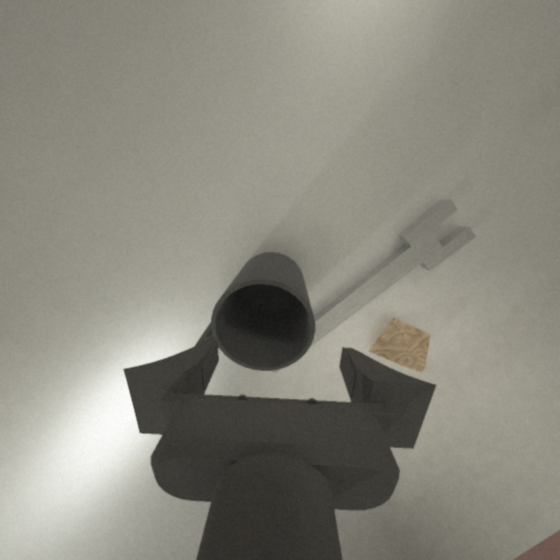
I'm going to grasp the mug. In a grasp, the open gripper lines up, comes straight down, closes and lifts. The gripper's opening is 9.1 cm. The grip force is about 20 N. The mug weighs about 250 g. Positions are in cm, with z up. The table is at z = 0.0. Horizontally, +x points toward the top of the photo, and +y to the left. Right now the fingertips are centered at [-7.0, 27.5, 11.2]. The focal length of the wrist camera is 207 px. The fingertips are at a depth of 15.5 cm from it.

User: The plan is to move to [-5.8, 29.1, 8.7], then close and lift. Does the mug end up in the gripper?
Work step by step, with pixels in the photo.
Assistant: Open fingertips: [207, 318] and [314, 323]
Their height above the table: 8.7 cm
Way in: clear.
The fingers overlap it by 1.4 cm from their tips.
Width at the pads: 7.9 cm
Once gripped, the pads press on it head-on.
Weight: about 250 g
Center of mass: [263, 301], 1.0 cm horizontally from the middle of where it's gripped
The pads can hold that.
Answer: Yes.

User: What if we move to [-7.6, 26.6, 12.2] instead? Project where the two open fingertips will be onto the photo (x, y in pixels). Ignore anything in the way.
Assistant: [226, 366] and [355, 372]

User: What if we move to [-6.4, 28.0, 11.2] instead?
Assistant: [210, 343] and [334, 349]

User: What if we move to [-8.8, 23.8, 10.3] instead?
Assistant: [269, 362] and [381, 368]

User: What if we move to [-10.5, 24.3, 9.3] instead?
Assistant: [264, 369] and [367, 374]
